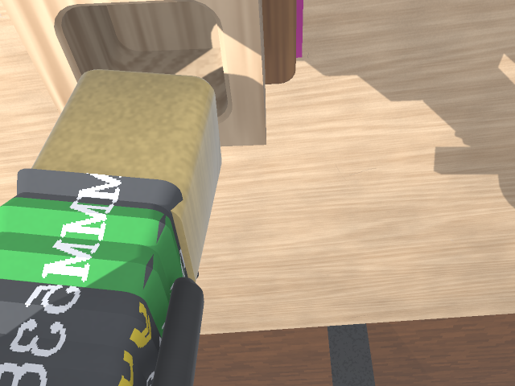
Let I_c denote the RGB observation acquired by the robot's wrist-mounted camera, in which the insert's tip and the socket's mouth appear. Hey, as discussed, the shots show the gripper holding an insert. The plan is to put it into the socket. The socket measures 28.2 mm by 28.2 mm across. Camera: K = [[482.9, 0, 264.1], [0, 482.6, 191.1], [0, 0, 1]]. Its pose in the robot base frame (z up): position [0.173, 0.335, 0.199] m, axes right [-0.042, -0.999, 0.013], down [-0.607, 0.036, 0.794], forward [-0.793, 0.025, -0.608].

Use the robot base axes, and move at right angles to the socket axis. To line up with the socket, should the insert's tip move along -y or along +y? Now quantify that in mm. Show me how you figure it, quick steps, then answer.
Move right ≈ -3.0 mm, along [-0.35, -0.94, 0.00]
Move farther from the camera ≈ -6.7 mm, along [-0.94, 0.35, 0.00]
y: -3.0 × -0.94 + -6.7 × 0.35 = 0.5 mm
So: +y, 0.5 mm

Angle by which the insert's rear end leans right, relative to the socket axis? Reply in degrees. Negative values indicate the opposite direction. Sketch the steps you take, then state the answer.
Leading end at (157, 121)
30 mm back along its center line: (112, 249)
If it were straight, that would be at (135, 251)
The difference has a component of 22.9 px left
At about 6.41 px/mm, that's 22.9 / 6.41 = 3.6 mm
Its rear end leans asin(3.6 / 30) = 7° that way, so its leading end points right
So: -7

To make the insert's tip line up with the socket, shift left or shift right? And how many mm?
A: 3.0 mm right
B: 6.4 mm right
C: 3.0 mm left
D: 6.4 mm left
C

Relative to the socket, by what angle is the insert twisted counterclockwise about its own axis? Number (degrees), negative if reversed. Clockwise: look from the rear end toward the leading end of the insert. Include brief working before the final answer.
Across its leading end, its midline runs from (99, 116) to (216, 125)
Matched to the socket, that would run from (100, 118) to (216, 123)
So it's rolled about 3° clockwise
So: -3

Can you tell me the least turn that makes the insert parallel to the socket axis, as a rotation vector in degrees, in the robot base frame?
[7, -1, 0]

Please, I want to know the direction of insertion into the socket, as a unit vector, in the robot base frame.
[0.00, 0.00, -1.00]

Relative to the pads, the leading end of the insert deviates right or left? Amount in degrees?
right, 6°

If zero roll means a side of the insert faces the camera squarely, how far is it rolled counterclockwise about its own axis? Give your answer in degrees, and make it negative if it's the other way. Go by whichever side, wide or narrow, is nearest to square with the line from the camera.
23

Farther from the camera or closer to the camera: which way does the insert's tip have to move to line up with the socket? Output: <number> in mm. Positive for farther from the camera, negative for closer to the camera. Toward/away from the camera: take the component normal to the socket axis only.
-6.7

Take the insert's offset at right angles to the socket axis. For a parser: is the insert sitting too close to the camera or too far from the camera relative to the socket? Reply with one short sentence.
It is too far from the camera.

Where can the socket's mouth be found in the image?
(150, 72)

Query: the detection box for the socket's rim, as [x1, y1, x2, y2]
[50, 3, 229, 127]

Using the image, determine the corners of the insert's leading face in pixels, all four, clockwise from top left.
(82, 67), (211, 77), (220, 165), (113, 156)

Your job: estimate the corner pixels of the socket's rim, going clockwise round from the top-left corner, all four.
(50, 10), (213, 3), (229, 122), (101, 127)

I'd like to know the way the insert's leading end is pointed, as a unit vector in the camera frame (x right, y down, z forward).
[0.11, -0.78, 0.62]

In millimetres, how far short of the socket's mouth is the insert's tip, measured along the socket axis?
5.9 mm

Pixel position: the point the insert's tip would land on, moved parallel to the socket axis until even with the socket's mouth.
(161, 100)
